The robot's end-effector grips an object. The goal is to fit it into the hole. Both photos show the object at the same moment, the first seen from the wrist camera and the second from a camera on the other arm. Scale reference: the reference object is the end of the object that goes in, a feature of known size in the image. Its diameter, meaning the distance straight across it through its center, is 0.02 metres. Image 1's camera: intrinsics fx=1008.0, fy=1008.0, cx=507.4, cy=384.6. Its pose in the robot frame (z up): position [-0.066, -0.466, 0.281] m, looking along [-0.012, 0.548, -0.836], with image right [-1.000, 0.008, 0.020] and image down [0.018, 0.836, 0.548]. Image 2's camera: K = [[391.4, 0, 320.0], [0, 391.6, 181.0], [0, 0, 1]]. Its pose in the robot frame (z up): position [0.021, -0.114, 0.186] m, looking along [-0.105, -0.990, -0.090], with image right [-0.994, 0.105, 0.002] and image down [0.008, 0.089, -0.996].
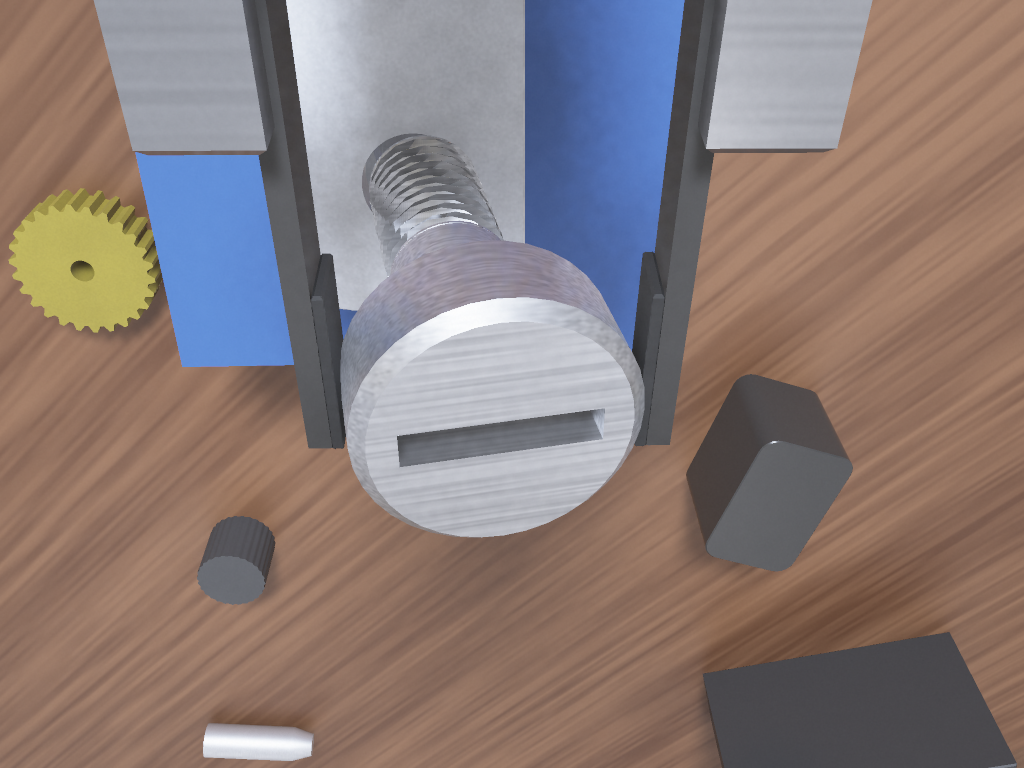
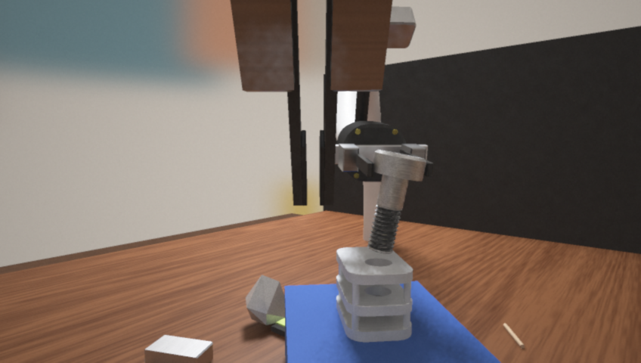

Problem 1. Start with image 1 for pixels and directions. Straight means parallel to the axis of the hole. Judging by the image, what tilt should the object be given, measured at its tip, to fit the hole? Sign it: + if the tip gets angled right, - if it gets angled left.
11°
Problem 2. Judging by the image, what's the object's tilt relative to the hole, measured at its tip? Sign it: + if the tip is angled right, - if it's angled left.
-11°
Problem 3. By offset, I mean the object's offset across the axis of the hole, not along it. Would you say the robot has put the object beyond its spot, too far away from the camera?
No
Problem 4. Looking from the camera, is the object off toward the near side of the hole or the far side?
Near side
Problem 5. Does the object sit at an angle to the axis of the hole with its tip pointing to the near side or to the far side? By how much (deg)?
Near side, 1 deg
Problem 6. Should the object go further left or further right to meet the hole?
left
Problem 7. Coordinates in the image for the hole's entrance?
(415, 185)
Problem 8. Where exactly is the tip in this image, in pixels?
(422, 184)
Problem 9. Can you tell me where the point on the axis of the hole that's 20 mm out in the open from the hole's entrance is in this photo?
(408, 229)
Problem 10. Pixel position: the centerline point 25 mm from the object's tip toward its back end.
(443, 250)
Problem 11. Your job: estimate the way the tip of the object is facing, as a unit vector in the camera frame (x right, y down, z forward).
[-0.20, -0.58, 0.79]
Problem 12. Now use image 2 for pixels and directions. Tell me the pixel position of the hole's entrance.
(378, 262)
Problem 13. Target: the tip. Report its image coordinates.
(379, 249)
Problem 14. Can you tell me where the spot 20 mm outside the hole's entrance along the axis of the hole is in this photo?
(378, 235)
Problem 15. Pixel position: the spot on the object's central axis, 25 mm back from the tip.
(386, 217)
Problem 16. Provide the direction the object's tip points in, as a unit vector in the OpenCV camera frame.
[-0.19, 0.97, 0.13]
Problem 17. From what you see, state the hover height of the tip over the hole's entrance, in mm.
8.7 mm
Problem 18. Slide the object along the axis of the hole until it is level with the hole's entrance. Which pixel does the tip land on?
(379, 260)
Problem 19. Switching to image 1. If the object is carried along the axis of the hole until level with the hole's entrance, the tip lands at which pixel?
(424, 166)
